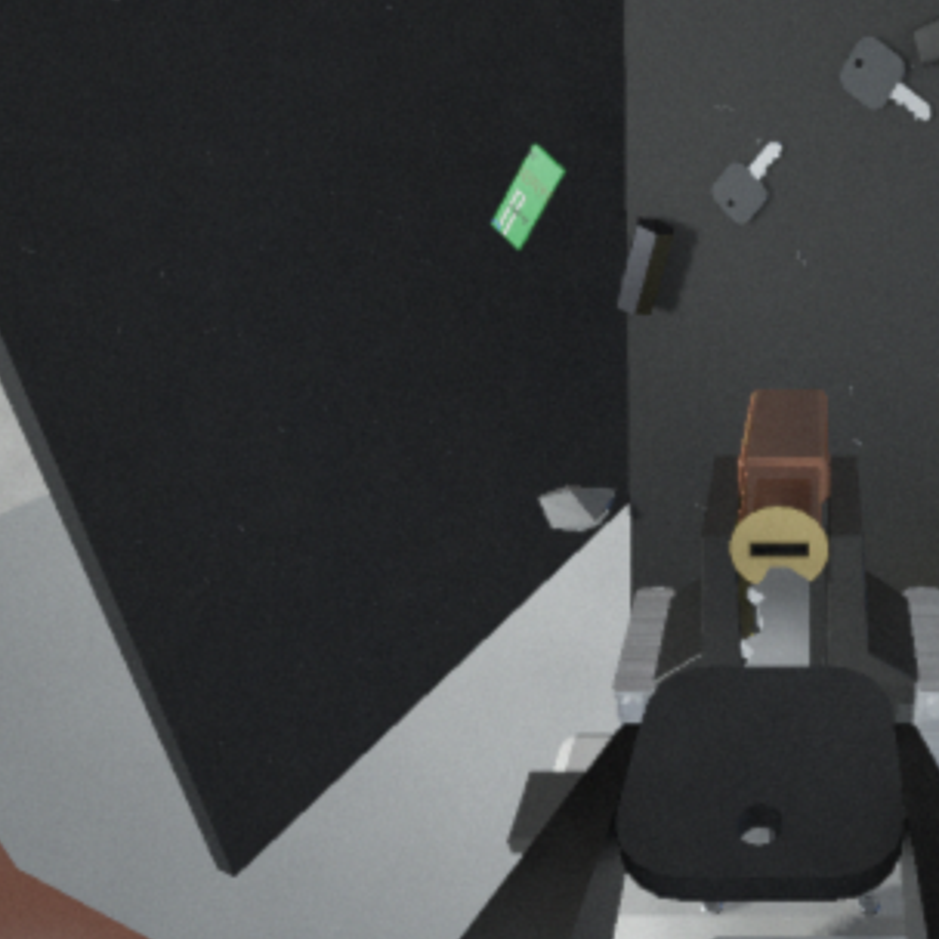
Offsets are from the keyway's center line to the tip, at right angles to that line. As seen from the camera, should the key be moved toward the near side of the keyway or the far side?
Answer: far

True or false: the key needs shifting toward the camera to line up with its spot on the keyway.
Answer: False

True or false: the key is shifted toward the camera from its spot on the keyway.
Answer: True
